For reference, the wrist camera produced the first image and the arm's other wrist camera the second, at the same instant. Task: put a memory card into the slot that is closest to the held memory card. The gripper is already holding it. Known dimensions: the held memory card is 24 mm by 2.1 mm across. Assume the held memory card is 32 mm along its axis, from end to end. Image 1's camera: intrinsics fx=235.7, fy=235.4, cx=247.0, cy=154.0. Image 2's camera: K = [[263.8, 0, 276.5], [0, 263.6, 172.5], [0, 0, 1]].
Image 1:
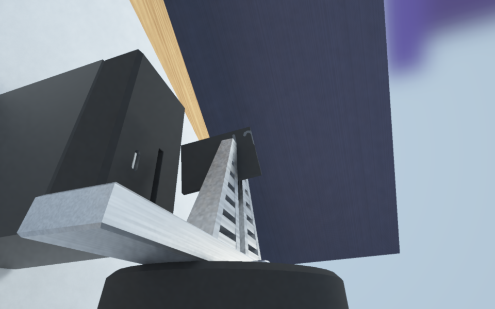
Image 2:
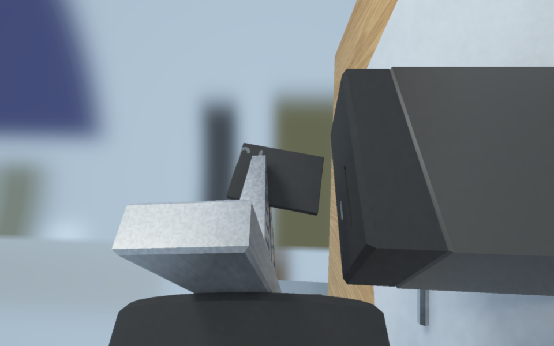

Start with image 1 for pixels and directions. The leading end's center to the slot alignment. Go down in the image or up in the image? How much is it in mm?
0 mm

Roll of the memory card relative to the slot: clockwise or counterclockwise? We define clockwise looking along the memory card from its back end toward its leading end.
Clockwise

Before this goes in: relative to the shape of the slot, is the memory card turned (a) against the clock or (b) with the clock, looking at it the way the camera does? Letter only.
b

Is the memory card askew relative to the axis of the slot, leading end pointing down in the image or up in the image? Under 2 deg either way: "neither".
Down

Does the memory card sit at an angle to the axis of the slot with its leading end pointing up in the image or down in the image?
Down

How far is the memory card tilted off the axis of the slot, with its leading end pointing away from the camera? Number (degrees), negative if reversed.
-9

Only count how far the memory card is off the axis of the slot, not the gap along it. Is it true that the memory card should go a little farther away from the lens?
No

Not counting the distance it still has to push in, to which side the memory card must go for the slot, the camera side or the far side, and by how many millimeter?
To the camera side, 3 mm.

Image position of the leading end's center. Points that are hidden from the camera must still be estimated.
[182, 168]

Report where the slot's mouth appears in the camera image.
[157, 175]

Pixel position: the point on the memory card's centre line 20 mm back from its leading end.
[227, 156]

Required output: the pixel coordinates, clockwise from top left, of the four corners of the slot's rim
[159, 148], [163, 151], [155, 205], [149, 202]

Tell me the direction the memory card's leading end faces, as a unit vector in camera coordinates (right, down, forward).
[-0.96, 0.26, 0.06]

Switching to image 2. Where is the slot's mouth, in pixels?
[347, 194]

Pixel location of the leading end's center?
[320, 184]

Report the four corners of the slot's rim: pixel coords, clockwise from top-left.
[344, 163], [352, 224], [350, 228], [343, 168]

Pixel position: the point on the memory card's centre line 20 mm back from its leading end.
[267, 174]

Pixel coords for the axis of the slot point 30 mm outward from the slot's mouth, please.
[265, 191]

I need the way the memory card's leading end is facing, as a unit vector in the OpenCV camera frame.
[0.98, 0.18, -0.05]

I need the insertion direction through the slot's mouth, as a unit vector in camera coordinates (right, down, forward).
[1.00, 0.02, -0.06]

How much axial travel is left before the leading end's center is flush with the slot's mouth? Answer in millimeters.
10 mm

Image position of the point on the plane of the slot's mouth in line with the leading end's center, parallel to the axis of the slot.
[348, 185]

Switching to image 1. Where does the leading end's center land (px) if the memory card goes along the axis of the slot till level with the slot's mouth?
[161, 173]

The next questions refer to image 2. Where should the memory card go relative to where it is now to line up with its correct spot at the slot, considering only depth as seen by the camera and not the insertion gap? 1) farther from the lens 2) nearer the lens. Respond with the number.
1

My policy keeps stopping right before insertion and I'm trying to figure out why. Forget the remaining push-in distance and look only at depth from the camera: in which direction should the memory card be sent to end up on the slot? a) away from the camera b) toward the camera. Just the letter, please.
a
